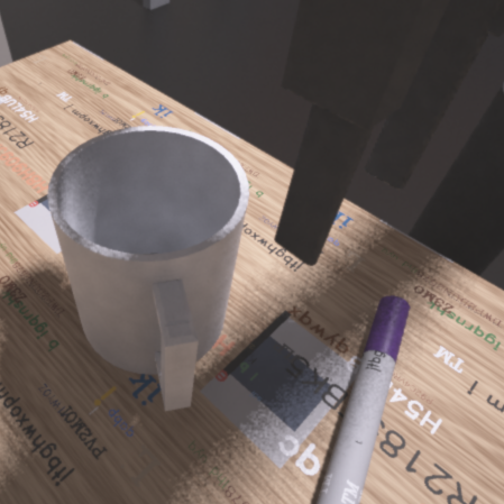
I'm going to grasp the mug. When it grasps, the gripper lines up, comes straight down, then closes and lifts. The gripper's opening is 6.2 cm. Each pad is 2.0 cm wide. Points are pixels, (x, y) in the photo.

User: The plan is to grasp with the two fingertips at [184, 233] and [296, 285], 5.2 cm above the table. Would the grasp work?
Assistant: Yes.
